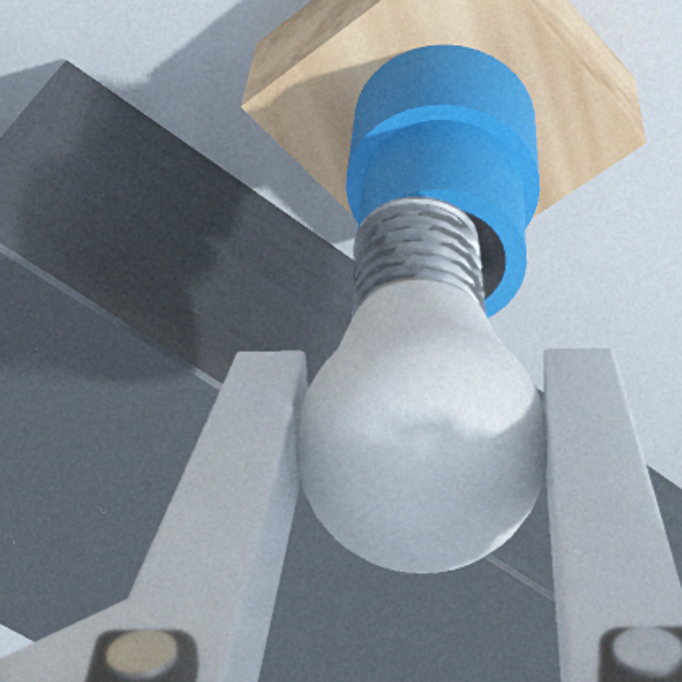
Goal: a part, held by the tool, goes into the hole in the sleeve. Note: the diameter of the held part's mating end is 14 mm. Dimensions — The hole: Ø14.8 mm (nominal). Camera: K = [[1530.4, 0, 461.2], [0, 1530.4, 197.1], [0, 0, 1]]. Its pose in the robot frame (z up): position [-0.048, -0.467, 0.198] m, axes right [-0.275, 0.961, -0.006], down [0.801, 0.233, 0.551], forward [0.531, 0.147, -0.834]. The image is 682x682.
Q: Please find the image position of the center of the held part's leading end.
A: (416, 242)
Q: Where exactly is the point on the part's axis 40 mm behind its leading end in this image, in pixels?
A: (425, 535)
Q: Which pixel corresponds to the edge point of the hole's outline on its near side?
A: (443, 207)
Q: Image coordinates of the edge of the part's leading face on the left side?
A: (355, 241)
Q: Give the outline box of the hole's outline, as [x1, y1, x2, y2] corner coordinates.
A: [375, 207, 506, 313]
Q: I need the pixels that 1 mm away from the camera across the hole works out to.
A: 7.2
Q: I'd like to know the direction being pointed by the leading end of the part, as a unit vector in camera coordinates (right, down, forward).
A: [-0.04, -0.63, 0.78]
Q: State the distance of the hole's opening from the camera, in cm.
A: 17.3 cm
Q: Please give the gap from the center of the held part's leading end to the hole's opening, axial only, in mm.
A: 3 mm
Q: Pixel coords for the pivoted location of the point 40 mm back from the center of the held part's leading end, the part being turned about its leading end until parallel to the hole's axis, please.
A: (402, 506)
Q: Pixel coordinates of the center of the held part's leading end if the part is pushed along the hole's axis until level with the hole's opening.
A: (417, 224)
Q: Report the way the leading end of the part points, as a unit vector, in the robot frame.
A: [-0.08, -0.07, -0.99]
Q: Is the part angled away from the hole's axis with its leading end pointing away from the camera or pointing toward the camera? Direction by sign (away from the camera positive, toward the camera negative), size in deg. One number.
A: -5
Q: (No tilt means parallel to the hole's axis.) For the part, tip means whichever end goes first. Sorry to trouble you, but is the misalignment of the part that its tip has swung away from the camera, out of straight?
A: No
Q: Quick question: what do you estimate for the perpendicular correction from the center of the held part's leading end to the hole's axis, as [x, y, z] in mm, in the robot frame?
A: [4.2, 3.8, 0.0]
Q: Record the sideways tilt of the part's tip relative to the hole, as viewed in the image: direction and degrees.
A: Left, 3°
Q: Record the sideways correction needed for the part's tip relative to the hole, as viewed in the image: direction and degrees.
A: Right, 3°
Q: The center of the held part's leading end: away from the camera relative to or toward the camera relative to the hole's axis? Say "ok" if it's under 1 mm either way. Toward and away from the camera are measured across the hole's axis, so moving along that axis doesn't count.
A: Toward
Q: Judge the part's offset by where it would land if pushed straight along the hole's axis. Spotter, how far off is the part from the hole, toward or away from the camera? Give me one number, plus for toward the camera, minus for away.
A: +5 mm
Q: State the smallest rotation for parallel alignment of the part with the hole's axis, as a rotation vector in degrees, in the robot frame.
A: [4, -4, 0]
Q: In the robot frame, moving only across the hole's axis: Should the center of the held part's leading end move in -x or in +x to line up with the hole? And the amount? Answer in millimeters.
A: +x, 4 mm
